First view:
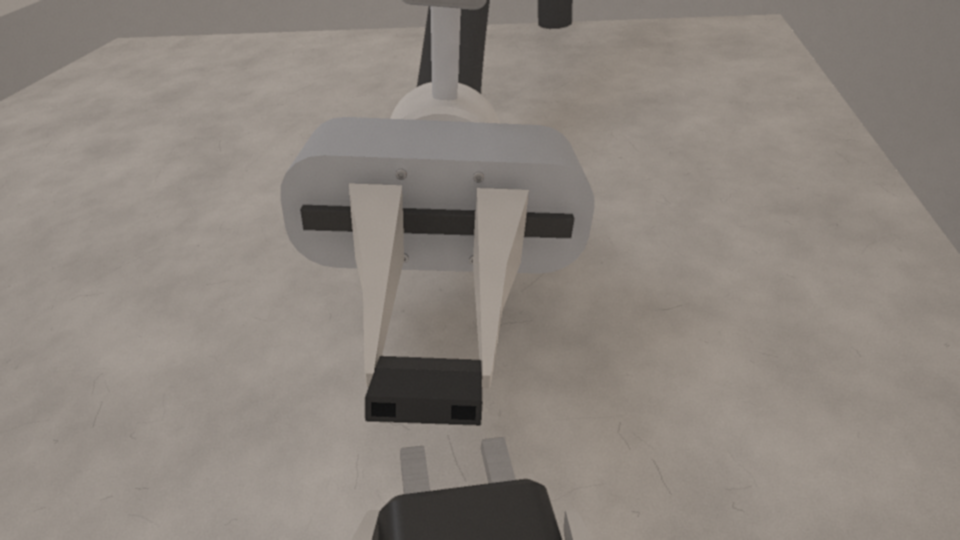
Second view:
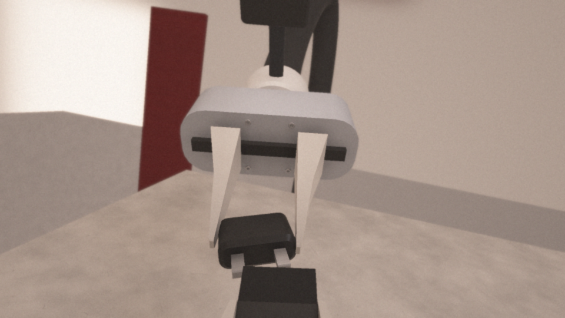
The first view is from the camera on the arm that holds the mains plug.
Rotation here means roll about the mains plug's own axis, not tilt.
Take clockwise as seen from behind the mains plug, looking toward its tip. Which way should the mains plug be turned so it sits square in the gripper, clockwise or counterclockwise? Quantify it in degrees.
6° counterclockwise
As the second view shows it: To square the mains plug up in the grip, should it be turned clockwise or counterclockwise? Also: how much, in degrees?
6° clockwise
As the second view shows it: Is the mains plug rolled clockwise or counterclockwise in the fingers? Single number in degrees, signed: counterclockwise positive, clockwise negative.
6
